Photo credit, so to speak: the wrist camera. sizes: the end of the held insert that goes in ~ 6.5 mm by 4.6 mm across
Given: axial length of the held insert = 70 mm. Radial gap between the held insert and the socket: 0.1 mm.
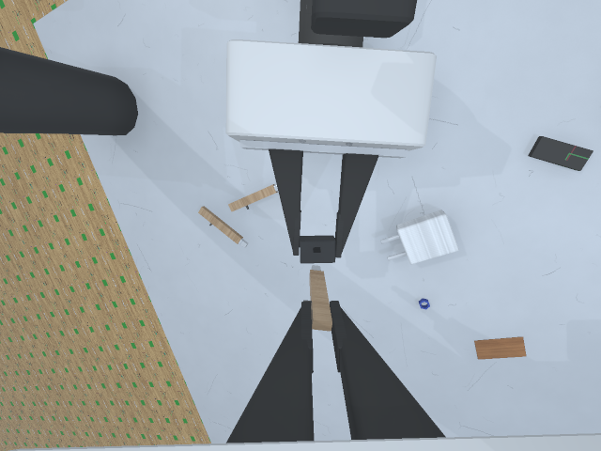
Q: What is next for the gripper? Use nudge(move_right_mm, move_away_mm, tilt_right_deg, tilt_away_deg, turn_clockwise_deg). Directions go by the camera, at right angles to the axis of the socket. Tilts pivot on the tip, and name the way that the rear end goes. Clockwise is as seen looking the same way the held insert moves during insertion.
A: nudge(2.6, -4.3, 0, 0, -9)

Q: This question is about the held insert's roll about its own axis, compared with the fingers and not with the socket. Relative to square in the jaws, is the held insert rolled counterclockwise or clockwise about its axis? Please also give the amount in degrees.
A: Hard to tell from this view: probably between 21.0° clockwise and 11.0° counterclockwise. A closer look or another angle would help.
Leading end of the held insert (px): [315, 268]
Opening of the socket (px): [317, 250]
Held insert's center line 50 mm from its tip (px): [319, 304]
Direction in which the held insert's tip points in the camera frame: [-0.01, -0.25, 0.97]
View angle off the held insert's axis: 23.6°
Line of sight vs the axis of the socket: 19.9°
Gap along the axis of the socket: 26.3 mm
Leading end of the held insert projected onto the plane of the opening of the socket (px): [314, 255]
